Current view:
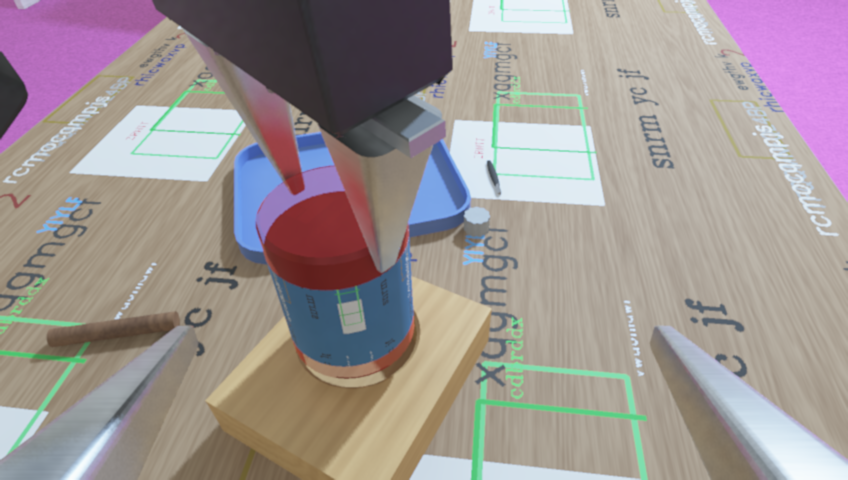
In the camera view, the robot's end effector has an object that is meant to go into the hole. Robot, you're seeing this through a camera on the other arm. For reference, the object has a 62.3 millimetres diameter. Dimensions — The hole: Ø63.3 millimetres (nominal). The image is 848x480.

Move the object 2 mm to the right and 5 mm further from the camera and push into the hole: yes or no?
Yes. It's already straight, so go ahead.
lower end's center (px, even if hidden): (354, 327)
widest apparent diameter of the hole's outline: 119 px
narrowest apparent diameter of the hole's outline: 94 px
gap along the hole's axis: 11 mm
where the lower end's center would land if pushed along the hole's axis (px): (356, 340)
